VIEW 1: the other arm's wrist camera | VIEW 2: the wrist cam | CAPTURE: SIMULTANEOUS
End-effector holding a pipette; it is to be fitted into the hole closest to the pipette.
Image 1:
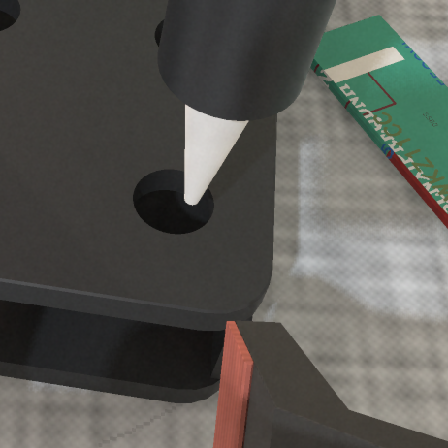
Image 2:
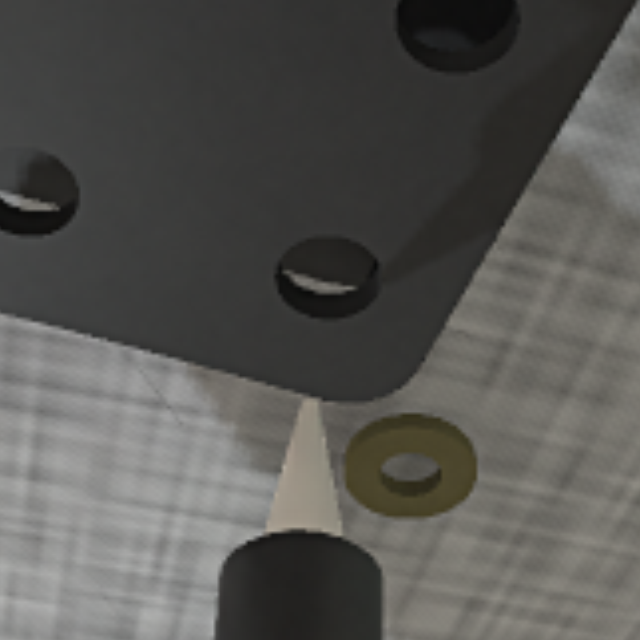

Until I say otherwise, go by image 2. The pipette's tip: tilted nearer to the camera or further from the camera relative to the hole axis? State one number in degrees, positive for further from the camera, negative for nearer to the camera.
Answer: -1

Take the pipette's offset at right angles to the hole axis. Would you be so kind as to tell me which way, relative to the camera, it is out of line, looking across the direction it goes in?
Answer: Away from the camera

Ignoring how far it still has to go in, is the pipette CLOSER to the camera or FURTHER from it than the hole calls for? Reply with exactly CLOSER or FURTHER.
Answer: FURTHER
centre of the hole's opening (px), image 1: [173, 200]
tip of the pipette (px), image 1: [191, 198]
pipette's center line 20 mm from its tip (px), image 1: [216, 113]
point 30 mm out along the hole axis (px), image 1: [204, 78]
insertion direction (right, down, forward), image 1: [-0.05, 0.54, 0.84]
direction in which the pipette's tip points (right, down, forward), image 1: [-0.06, 0.52, 0.85]
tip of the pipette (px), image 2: [309, 405]
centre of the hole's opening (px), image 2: [328, 278]
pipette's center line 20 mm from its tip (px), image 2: [304, 521]
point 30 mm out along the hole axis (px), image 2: [323, 435]
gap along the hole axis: 14.1 mm
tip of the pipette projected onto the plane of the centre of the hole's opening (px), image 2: [312, 336]
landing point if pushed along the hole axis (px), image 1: [177, 249]

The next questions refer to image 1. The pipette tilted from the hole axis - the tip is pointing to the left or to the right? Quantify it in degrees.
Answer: 0°
